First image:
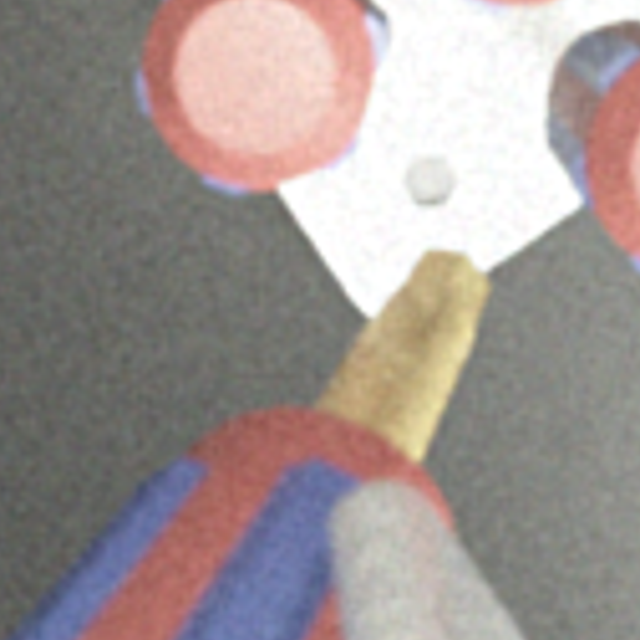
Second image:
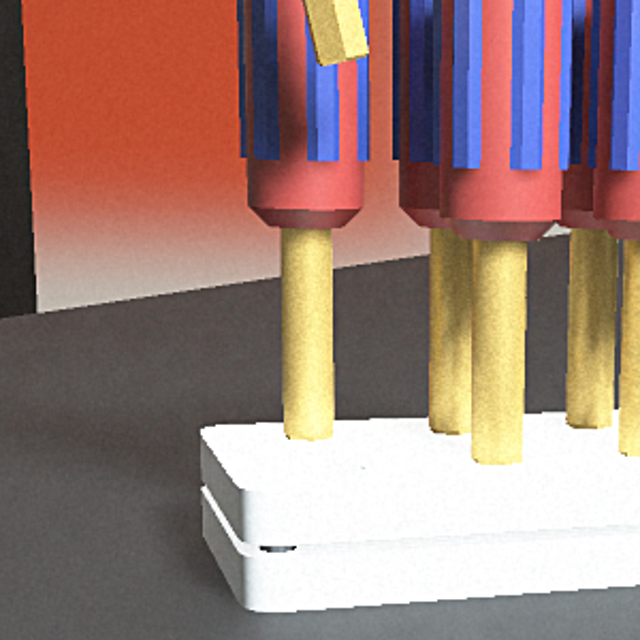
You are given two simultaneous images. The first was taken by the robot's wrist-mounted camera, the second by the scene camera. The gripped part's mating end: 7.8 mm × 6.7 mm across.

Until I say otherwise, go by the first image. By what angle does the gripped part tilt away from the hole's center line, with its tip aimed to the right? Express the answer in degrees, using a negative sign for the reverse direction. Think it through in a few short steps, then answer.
Tip at (446, 282)
50 mm back along its center line: (280, 588)
If it were straight, that would be at (463, 498)
The difference has a component of 180.9 px to the left
At about 18.89 px/mm, that's 180.9 / 18.89 = 9.6 mm
Its tail end leans asin(9.6 / 50) = 11° that way, so its tip points to the right
Answer: 11
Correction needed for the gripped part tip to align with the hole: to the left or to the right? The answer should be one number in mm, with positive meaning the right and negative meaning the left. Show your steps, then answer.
Tip at (446, 282), hole at (430, 181)
Gap along the axis ≈ 56.1 mm
Pushed straight in, it lands at (436, 178)
Its miss has a component of 6.2 px to the right
Scale that way ≈ 8.11 px/mm
Offset = 6.2 / 8.11 = 0.8 mm
Answer: -0.8
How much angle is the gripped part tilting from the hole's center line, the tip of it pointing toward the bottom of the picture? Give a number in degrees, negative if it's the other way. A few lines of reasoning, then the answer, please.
Tip at (446, 282)
50 mm back along its center line: (280, 588)
If it were straight, that would be at (463, 498)
The difference has a component of 103.8 px toward the bottom of the picture
At about 16.93 px/mm, that's 103.8 / 16.93 = 6.1 mm
Its tail end leans asin(6.1 / 50) = 7° that way, so its tip points toward the top of the picture
Answer: -7
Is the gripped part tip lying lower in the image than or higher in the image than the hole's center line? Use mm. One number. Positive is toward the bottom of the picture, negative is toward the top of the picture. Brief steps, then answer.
Tip at (446, 282), hole at (430, 181)
Gap along the axis ≈ 56.1 mm
Pushed straight in, it lands at (436, 178)
Its miss has a component of 3.3 px toward the top of the picture
Scale that way ≈ 8.05 px/mm
Offset = 3.3 / 8.05 = 0.4 mm
Answer: -0.4
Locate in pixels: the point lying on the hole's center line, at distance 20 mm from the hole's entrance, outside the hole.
(432, 210)
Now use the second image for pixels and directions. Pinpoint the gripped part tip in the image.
(343, 61)
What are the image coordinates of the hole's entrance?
(340, 467)
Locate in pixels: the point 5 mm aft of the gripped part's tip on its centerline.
(334, 23)
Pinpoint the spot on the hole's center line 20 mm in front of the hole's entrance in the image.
(339, 328)
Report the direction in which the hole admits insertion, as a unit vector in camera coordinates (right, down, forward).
[-0.03, 0.97, 0.23]
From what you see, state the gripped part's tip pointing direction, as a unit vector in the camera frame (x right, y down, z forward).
[0.19, 0.94, 0.30]
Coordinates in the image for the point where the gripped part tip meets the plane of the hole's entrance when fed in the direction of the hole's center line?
(346, 467)
